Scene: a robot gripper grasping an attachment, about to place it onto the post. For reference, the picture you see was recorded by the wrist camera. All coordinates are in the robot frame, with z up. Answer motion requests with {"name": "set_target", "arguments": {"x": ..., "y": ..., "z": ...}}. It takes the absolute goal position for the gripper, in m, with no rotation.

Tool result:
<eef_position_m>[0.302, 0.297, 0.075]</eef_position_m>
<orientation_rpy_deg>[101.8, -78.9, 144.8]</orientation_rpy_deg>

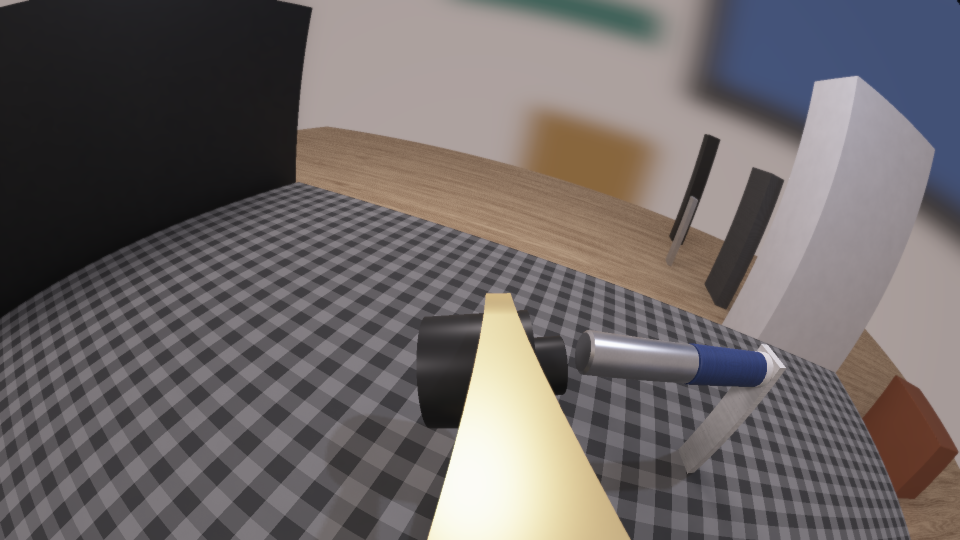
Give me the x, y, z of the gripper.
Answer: [0.302, 0.297, 0.075]
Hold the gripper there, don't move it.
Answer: {"name": "set_target", "arguments": {"x": 0.302, "y": 0.297, "z": 0.075}}
